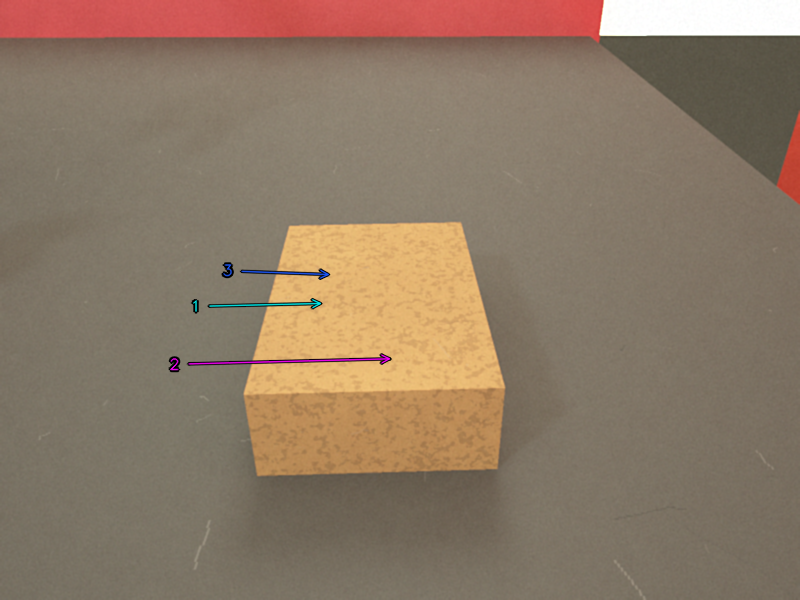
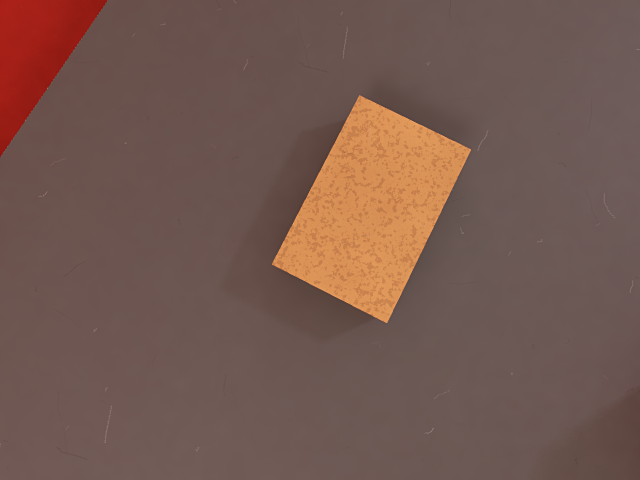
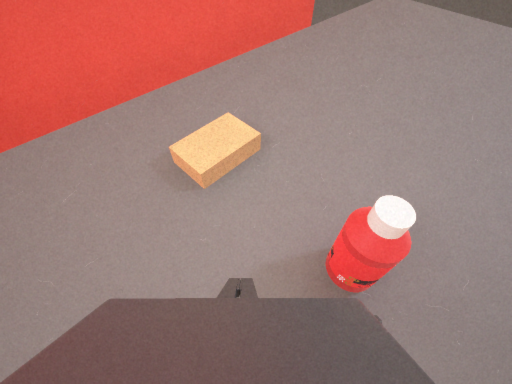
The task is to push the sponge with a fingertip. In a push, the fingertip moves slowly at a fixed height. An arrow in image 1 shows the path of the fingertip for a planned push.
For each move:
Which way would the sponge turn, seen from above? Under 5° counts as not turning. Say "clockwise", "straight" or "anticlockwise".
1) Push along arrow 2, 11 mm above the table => anticlockwise
